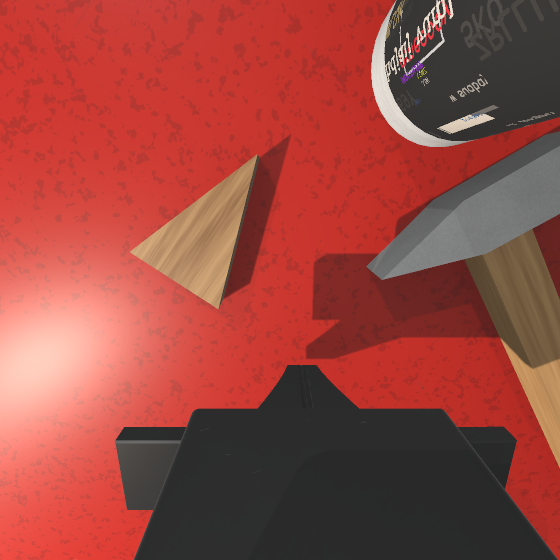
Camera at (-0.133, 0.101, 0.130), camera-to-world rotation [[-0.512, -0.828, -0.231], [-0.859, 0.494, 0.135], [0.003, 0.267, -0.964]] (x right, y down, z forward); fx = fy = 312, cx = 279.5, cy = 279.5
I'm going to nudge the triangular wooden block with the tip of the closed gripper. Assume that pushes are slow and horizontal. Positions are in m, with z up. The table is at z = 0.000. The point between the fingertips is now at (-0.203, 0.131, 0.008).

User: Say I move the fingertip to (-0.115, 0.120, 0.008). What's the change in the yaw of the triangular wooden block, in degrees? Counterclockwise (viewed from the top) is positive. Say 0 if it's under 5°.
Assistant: 32

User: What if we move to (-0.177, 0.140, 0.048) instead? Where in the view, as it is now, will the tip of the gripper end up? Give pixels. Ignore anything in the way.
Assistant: (241, 390)

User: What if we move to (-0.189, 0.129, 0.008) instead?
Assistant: (288, 343)
